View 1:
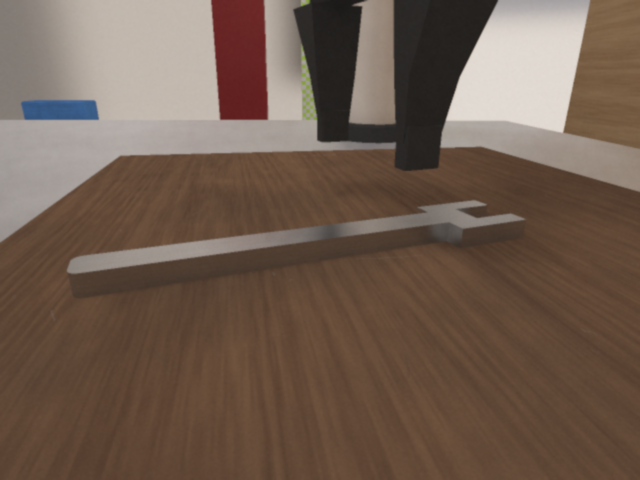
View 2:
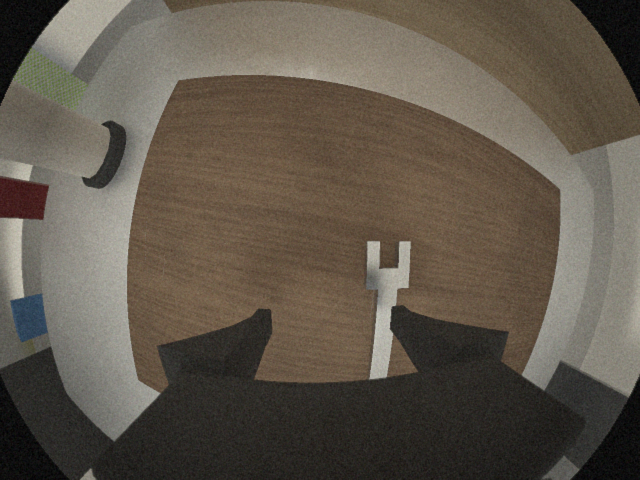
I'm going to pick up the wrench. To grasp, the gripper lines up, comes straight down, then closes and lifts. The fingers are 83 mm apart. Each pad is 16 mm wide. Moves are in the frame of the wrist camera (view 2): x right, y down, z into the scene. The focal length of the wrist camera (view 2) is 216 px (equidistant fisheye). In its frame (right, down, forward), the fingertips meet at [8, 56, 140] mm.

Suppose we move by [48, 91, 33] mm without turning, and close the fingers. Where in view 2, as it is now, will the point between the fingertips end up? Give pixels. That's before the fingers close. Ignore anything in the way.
[376, 388]

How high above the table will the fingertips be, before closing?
5 mm

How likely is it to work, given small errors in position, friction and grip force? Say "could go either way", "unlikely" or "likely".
likely

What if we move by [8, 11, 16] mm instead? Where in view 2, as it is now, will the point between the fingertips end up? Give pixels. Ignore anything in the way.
[341, 327]

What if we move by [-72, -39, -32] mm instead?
[205, 270]
